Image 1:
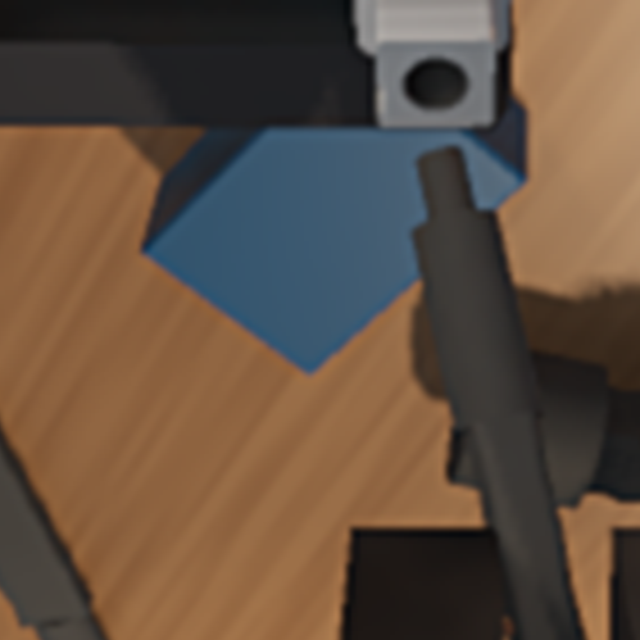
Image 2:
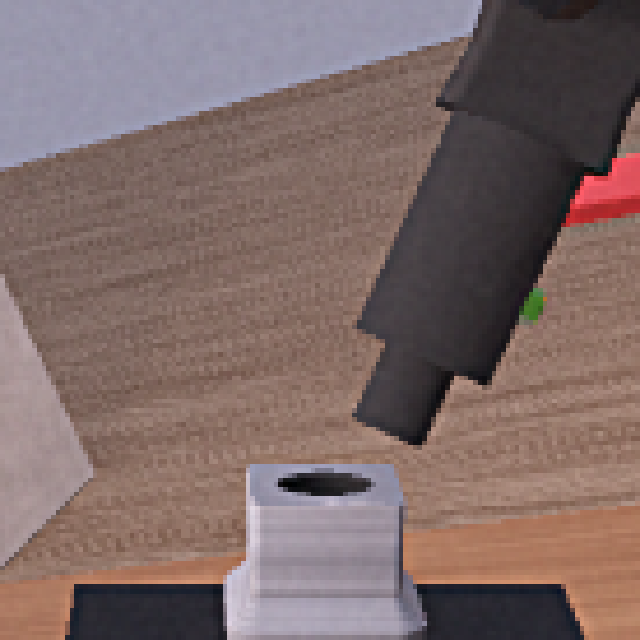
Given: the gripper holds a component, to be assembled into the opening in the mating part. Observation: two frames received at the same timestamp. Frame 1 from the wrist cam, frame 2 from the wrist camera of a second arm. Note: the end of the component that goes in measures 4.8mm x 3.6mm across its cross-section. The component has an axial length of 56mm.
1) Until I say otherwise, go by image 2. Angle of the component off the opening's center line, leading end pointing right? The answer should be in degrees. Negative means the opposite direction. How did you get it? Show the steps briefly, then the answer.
Leading end at x=386, y=433
20 mm back along its center line: x=523, y=135
If it were straight, that would be at x=396, y=108
The difference has a component of 131.2 px right
At about 16.77 px/mm, that's 131.2 / 16.77 = 7.8 mm
Its rear end leans asin(7.8 / 20) = 23° that way, so its leading end points left
Answer: -23

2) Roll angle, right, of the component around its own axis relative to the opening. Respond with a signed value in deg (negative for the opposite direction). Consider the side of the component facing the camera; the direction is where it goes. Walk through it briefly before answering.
Across its leading end, its midline runs from x=352, y=417 to x=421, y=448
Matched to the opening, that would run from x=352, y=417 to x=421, y=448
So it's rolled about 0°
Answer: 0

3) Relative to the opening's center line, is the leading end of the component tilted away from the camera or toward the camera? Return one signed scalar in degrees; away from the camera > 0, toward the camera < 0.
-14
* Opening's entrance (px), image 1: x=435, y=84
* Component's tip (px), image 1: x=439, y=154
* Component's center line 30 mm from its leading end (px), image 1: x=530, y=568
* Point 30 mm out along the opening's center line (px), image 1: x=447, y=459
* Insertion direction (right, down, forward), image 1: [-0.03, -0.86, 0.50]
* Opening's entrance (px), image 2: x=325, y=483
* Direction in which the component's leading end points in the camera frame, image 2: [-0.41, 0.91, 0.10]
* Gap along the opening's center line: 3.2 mm
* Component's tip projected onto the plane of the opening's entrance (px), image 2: x=385, y=482
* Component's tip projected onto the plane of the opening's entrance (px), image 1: x=437, y=118
